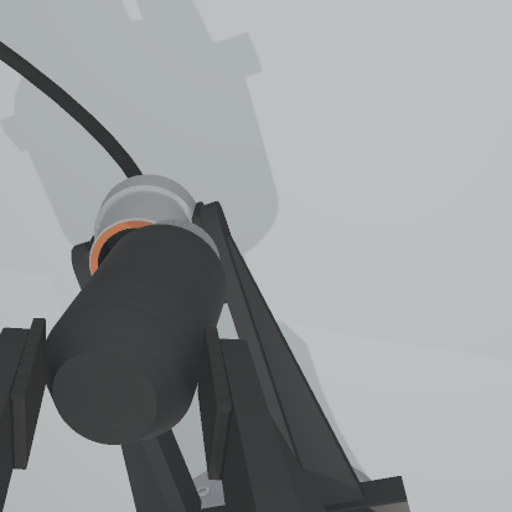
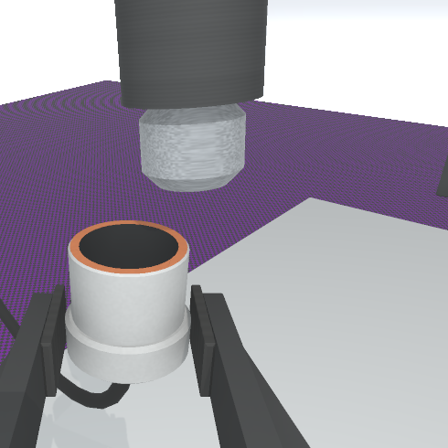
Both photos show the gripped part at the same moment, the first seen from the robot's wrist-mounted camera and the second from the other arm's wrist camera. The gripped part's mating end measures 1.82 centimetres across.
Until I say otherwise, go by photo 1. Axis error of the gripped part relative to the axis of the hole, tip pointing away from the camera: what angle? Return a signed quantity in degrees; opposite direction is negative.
4
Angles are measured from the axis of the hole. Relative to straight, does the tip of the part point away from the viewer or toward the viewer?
away
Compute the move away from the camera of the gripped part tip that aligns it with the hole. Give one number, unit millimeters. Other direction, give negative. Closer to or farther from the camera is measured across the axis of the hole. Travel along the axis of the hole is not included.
9
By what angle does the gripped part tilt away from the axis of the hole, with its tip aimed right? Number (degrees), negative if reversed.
7
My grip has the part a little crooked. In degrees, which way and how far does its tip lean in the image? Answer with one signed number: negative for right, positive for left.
-7°
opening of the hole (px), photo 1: [138, 266]
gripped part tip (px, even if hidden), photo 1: [177, 257]
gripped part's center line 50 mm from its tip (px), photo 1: [114, 380]
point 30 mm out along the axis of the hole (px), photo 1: [120, 337]
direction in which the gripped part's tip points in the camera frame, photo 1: [0.27, -0.49, 0.83]
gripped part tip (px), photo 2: [192, 182]
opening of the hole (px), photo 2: [128, 244]
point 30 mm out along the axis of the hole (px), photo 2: [130, 68]
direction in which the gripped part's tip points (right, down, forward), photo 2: [0.07, 0.87, 0.48]
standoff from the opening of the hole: 11 mm
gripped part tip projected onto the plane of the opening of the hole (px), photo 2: [188, 236]
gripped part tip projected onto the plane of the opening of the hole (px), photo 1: [181, 236]
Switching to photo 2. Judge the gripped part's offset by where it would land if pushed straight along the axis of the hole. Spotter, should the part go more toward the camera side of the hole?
Yes
